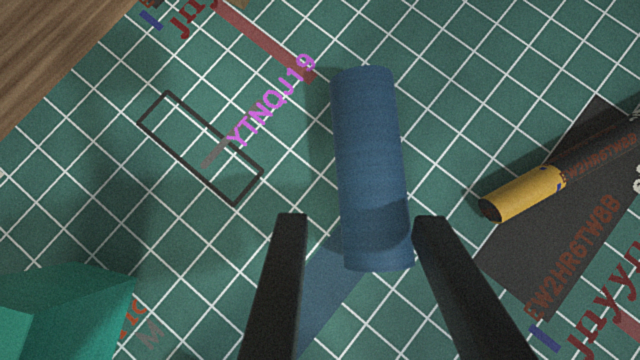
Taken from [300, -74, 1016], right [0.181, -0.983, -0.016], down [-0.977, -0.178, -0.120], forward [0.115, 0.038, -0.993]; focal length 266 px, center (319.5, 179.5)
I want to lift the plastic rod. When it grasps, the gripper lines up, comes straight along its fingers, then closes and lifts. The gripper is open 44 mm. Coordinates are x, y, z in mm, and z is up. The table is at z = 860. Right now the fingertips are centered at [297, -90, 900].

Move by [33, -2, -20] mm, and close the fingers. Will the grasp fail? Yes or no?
No
